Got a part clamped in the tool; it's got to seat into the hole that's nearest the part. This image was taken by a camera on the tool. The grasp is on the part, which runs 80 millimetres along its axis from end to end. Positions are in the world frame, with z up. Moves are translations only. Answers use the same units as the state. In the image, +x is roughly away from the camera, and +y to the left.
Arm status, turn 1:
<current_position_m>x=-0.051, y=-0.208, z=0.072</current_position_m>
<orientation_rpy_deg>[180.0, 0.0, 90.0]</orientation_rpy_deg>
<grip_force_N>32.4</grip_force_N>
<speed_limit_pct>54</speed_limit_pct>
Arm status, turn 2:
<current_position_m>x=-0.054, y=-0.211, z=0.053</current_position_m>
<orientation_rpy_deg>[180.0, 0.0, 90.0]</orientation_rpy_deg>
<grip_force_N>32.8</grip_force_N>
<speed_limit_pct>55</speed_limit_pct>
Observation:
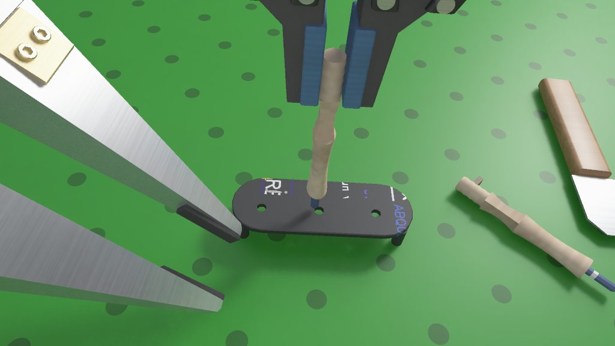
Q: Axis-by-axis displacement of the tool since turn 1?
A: x=-0.003, y=-0.003, z=-0.019
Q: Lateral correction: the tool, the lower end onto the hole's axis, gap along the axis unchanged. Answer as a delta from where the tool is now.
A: x=-0.001, y=-0.002, z=0.000
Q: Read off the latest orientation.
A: [180.0, 0.0, 90.0]
